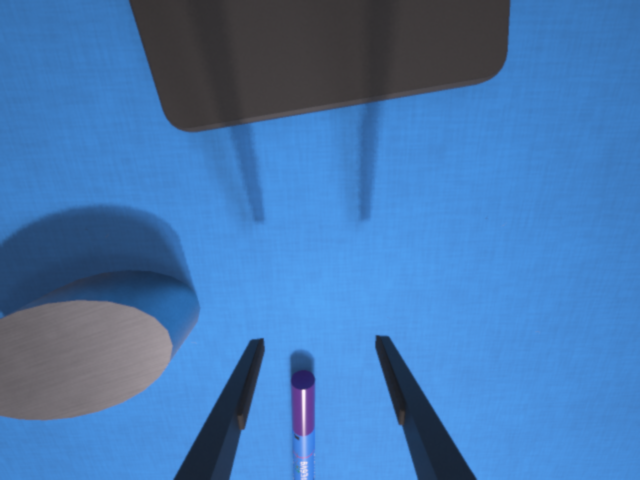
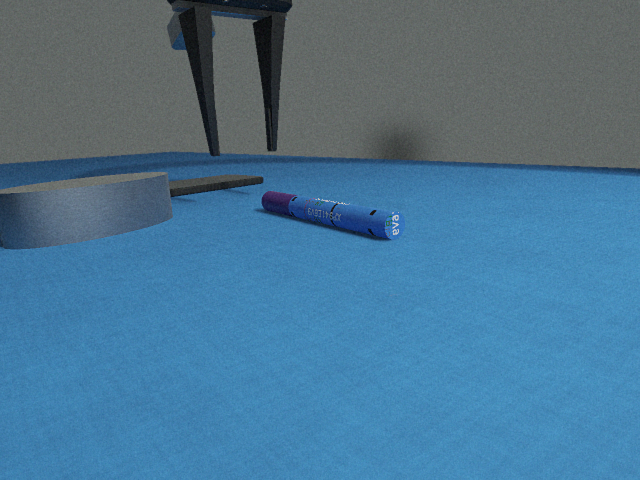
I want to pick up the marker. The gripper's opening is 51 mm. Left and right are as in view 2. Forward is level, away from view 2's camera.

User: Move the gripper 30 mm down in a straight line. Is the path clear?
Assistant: Yes.
